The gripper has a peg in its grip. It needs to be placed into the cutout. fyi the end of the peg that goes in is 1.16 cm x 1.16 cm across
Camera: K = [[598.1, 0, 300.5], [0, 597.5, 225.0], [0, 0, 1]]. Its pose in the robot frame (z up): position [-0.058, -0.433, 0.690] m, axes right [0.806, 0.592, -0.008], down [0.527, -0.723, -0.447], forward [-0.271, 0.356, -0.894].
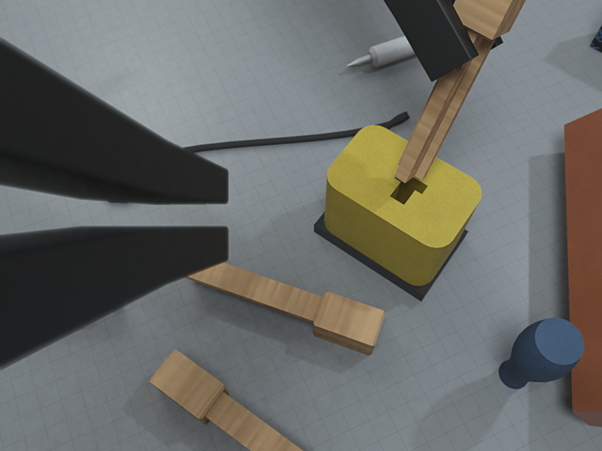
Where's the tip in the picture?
(406, 174)

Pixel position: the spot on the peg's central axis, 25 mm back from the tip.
(432, 120)

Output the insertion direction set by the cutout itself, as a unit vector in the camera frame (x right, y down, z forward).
[0.01, 0.45, 0.89]

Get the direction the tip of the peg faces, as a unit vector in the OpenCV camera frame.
[-0.27, 0.73, 0.62]

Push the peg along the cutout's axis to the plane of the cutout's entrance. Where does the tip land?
(402, 187)

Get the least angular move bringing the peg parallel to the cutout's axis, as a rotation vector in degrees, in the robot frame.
[28, 0, 0]

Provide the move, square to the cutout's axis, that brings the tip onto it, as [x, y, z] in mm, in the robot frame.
[1.3, 0.2, 0.0]

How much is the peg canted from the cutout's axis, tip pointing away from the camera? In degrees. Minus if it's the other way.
-27

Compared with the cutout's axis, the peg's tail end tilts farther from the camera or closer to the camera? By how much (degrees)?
27° farther

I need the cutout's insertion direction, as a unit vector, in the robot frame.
[0.00, 0.00, -1.00]

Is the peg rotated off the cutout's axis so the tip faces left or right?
Left

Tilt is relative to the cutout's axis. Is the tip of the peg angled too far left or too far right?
Too far left

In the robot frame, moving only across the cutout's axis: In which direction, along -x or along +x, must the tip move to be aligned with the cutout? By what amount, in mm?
1 mm +x

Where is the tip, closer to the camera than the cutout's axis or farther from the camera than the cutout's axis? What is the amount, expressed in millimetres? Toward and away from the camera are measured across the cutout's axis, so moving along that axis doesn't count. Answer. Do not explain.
0 mm

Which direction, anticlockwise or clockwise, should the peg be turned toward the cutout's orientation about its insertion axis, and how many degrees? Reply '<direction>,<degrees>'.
anticlockwise,4

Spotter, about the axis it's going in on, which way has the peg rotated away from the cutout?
Clockwise

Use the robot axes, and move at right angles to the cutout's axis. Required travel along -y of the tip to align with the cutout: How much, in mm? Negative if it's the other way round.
0
